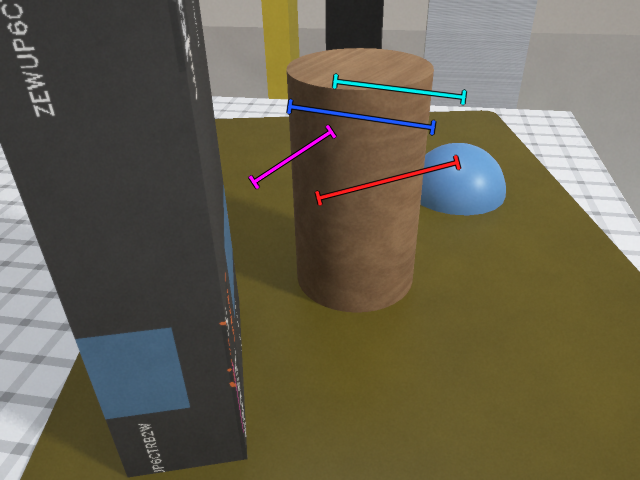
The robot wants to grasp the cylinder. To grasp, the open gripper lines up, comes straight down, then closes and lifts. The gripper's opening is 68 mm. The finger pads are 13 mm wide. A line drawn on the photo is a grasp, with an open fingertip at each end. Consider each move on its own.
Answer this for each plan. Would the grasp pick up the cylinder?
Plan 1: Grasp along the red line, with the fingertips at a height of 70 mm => No
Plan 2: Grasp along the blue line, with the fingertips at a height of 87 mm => Yes
